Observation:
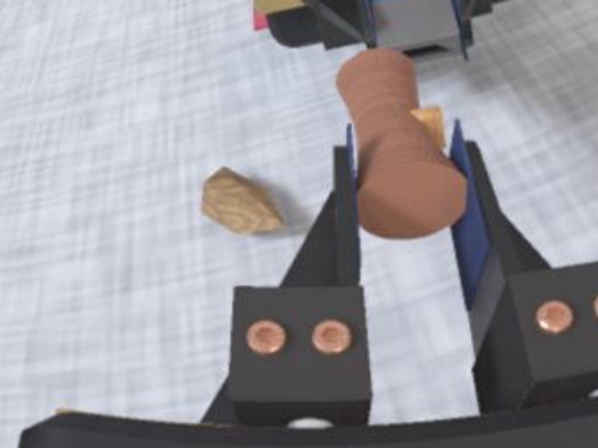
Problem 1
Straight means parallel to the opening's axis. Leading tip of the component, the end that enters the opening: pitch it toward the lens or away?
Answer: Toward the lens
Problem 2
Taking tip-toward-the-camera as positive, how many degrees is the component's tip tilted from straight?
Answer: -21.3 degrees
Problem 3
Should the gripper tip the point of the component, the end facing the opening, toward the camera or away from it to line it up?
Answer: Toward the camera
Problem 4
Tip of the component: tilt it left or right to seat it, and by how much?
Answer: Right by 4.3°
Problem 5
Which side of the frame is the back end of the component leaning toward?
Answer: Right
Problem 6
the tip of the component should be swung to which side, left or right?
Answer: right
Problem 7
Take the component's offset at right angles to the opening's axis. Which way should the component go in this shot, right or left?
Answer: It should go right.
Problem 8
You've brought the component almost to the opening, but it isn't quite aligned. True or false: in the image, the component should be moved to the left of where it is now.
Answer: False
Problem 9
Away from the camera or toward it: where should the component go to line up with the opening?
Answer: Away from it
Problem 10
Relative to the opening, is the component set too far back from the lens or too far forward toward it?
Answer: Too far forward toward the lens, 3.7 mm.
